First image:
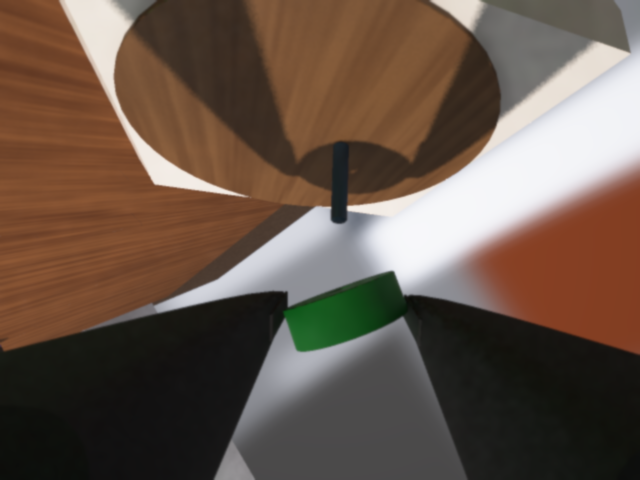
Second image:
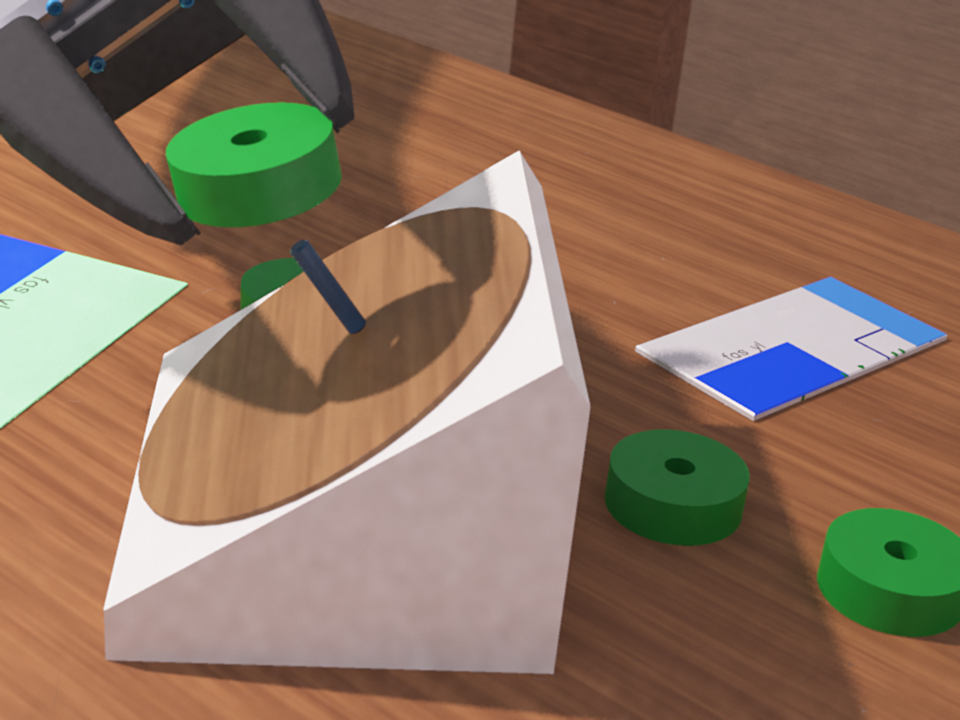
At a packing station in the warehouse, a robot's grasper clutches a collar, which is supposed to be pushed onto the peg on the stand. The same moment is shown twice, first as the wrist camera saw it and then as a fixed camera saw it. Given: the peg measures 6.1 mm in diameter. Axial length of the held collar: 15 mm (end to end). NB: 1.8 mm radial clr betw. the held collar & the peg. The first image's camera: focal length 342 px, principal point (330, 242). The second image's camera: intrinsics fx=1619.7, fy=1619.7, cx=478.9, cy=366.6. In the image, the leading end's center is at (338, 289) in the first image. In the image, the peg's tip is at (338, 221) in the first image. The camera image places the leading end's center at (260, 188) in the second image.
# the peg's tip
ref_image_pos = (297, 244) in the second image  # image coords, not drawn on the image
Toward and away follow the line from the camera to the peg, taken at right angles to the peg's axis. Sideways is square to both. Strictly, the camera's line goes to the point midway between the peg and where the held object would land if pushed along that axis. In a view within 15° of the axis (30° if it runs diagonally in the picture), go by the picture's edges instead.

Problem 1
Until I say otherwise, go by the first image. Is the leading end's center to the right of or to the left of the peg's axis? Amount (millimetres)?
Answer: 0.6 mm right
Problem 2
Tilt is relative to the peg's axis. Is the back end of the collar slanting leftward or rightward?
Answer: It slants rightward.
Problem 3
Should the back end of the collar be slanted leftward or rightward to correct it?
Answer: It should be slanted leftward.
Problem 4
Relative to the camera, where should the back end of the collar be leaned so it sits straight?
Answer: Toward the camera
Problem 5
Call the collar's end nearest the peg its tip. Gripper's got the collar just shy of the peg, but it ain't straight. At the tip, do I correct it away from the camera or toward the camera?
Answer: Away
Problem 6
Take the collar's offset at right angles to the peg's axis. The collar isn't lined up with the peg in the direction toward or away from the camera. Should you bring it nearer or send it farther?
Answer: Nearer
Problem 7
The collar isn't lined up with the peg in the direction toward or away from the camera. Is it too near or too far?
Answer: Too far
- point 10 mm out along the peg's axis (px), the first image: (337, 249)
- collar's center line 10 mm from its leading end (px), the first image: (347, 315)
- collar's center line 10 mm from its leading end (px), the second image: (252, 154)
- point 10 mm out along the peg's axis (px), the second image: (277, 216)
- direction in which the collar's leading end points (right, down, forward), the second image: [0.13, 0.84, 0.53]
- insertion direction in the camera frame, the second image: [0.51, 0.73, 0.45]
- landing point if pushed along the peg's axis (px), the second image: (308, 254)
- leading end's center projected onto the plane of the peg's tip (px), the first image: (340, 231)
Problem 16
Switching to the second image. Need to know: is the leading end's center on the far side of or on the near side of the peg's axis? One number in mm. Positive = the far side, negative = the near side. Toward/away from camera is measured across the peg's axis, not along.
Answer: -11.5
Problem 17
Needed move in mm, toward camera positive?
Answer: -11.5 mm
